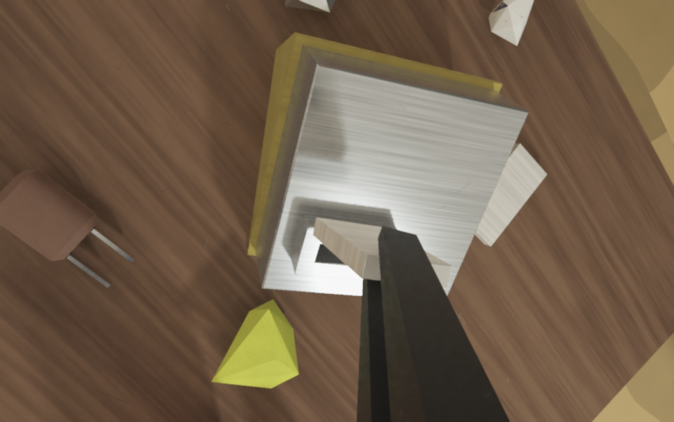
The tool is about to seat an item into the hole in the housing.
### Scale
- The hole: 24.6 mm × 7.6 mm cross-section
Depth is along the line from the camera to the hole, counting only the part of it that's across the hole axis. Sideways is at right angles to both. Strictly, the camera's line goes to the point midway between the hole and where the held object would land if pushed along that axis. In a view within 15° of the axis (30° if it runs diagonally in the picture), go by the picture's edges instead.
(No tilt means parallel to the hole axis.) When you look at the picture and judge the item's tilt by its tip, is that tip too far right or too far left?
The tip is too far left.
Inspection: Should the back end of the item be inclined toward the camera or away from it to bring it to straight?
The back end should be inclined 16° away from the camera.
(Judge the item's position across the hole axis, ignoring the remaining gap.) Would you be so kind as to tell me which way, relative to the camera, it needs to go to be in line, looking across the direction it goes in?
Away from the camera
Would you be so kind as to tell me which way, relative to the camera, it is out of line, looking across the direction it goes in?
Toward the camera
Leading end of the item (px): [347, 230]
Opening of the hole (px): [349, 256]
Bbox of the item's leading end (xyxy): [312, 217, 381, 243]
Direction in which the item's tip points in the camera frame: [-0.29, -0.17, 0.94]
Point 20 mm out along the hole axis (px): [364, 290]
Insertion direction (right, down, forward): [-0.23, -0.49, 0.84]
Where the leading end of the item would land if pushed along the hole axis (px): [338, 211]
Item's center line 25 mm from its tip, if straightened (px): [369, 276]
